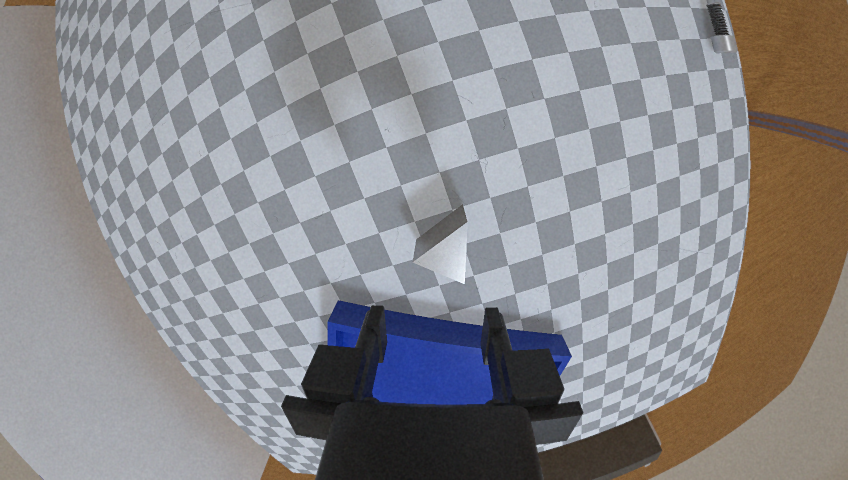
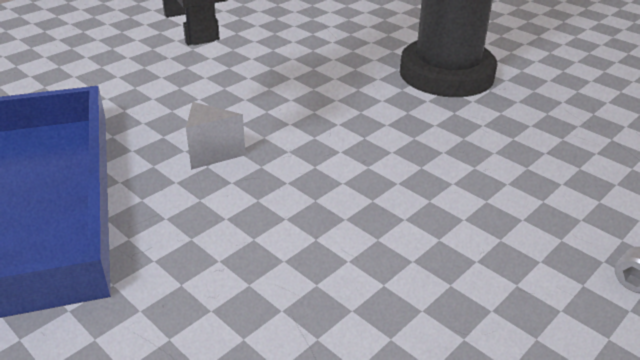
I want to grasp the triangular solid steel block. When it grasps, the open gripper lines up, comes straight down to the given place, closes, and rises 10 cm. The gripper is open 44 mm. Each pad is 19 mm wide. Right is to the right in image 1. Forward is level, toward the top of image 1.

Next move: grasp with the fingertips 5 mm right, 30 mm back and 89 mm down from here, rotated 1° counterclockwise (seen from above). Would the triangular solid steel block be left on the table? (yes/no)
yes
